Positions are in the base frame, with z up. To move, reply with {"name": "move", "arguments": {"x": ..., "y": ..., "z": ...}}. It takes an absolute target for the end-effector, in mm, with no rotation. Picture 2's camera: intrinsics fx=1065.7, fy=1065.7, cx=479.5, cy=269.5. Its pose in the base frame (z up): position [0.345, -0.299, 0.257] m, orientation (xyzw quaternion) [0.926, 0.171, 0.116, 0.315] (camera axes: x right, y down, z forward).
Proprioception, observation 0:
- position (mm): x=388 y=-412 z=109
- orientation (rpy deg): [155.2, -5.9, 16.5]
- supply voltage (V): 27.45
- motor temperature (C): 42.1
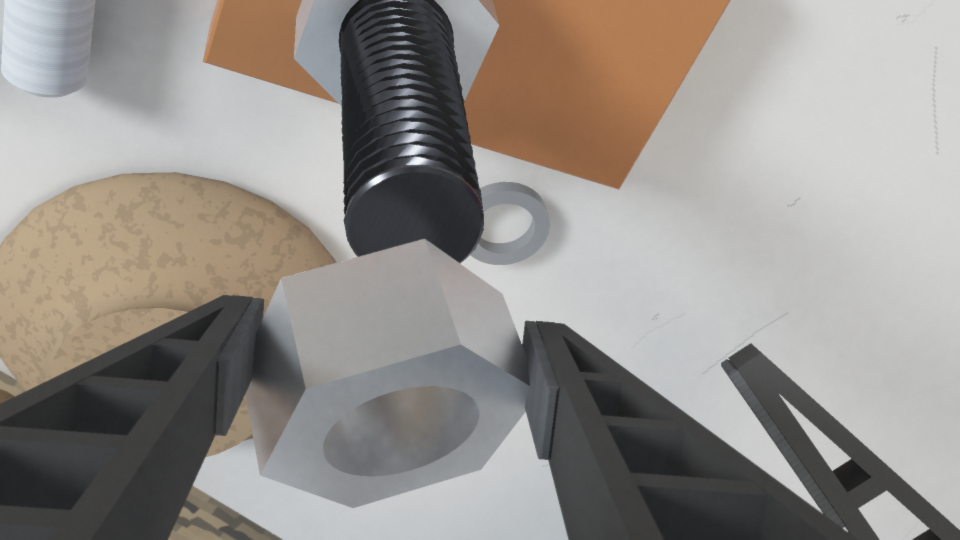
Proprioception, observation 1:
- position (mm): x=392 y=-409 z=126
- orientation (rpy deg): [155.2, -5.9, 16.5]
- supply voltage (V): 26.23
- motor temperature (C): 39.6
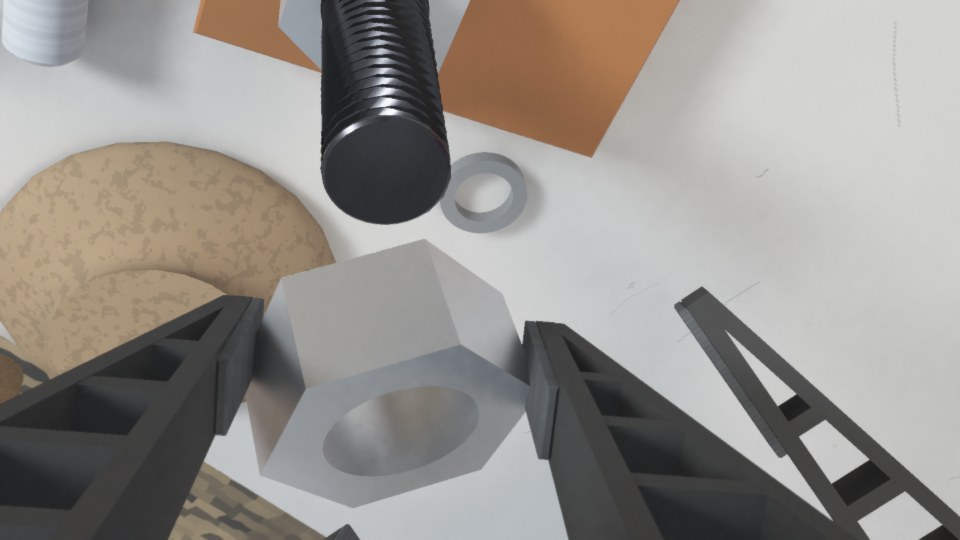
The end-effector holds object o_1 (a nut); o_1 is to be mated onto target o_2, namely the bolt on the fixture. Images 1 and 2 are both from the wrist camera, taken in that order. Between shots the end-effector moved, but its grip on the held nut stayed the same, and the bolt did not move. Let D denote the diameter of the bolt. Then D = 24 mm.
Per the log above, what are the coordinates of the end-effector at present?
x=392 y=-409 z=126
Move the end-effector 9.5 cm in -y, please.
{"name": "move", "arguments": {"x": 392, "y": -504, "z": 126}}
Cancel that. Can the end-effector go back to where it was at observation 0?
{"name": "move", "arguments": {"x": 388, "y": -412, "z": 109}}
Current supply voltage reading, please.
26.23 V
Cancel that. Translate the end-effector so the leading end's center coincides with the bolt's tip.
{"name": "move", "arguments": {"x": 391, "y": -397, "z": 99}}
